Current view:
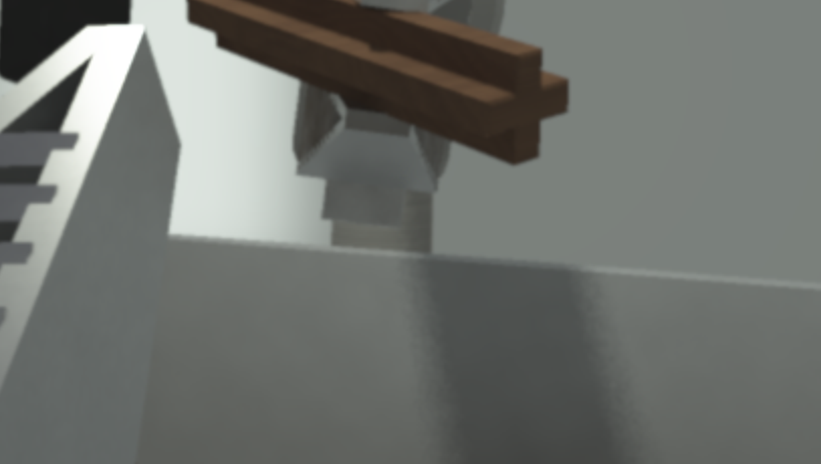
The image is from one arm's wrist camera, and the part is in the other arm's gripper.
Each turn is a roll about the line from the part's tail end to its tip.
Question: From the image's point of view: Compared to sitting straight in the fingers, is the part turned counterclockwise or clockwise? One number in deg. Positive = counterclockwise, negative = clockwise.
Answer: 10.8

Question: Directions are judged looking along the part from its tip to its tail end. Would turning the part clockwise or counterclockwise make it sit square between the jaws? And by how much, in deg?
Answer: clockwise, 10.8°

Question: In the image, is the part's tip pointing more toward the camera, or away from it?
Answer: toward

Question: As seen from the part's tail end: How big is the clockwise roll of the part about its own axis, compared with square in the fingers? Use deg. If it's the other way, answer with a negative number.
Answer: 10.8
